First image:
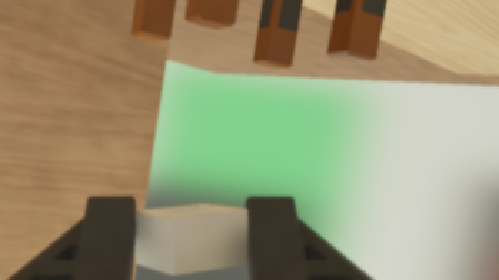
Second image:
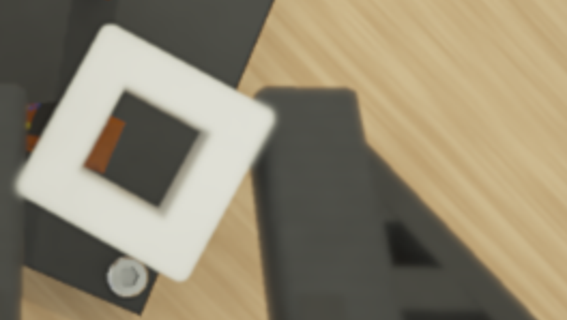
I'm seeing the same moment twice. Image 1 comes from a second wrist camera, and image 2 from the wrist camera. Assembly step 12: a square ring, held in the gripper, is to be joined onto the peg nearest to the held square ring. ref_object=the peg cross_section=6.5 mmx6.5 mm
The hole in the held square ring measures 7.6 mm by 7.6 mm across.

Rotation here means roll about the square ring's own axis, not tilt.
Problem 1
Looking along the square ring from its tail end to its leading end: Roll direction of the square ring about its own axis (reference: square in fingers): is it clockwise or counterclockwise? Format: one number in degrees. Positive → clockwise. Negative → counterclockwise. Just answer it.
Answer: 28

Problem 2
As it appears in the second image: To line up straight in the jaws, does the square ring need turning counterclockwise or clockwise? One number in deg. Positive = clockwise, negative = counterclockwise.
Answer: -28

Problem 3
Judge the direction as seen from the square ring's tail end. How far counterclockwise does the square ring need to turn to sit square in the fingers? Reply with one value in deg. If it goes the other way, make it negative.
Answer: 28
